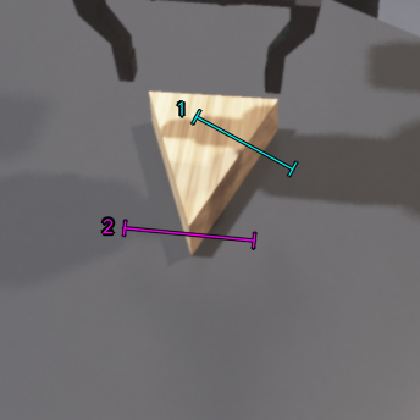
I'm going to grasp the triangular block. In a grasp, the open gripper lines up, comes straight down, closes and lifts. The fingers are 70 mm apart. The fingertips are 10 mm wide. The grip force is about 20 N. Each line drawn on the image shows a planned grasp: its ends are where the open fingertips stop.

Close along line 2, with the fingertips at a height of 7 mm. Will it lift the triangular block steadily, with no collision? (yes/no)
yes
